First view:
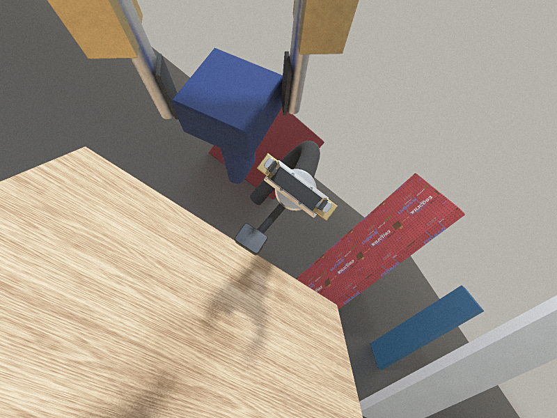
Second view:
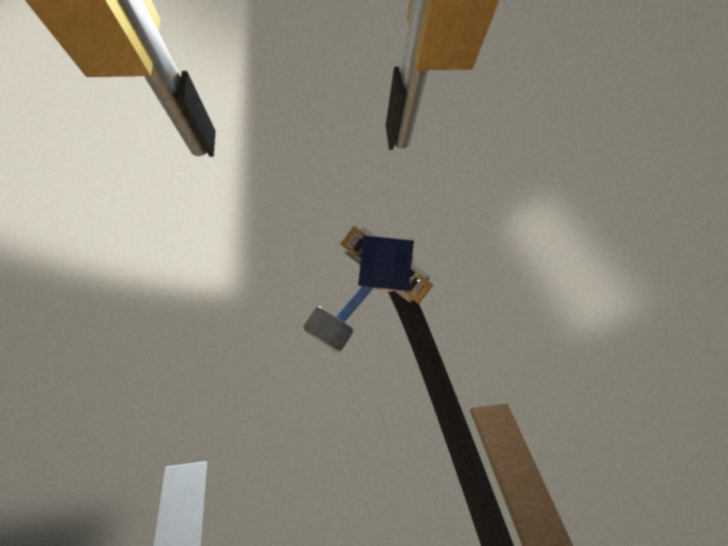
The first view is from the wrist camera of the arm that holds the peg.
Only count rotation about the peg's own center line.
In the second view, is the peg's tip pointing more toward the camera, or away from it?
Toward

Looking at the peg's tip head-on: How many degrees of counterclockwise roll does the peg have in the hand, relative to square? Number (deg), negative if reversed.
31

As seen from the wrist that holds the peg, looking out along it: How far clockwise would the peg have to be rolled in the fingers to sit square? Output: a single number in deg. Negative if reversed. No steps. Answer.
-31

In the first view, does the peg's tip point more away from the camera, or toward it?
Away
